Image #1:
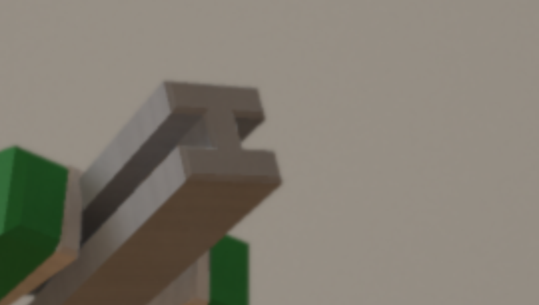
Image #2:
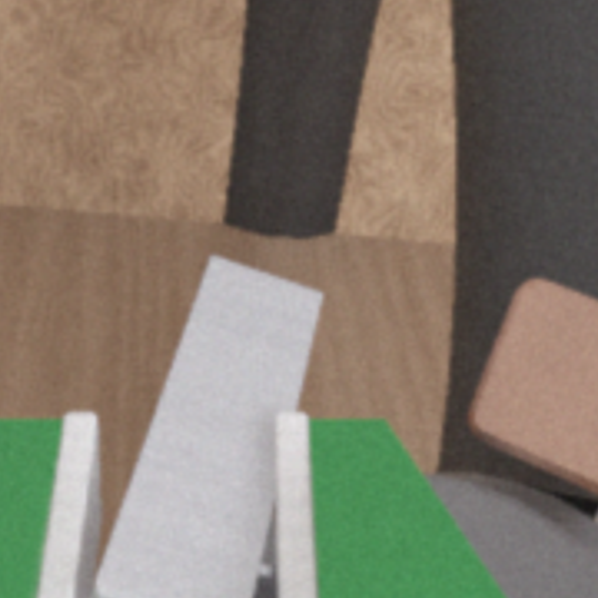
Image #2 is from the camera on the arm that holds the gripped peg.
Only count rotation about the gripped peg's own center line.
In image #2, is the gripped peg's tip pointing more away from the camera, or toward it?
Away

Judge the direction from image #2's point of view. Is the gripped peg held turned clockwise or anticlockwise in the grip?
Clockwise

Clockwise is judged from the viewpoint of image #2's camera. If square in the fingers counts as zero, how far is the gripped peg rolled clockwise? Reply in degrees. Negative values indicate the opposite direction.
16

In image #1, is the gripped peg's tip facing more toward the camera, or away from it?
Toward
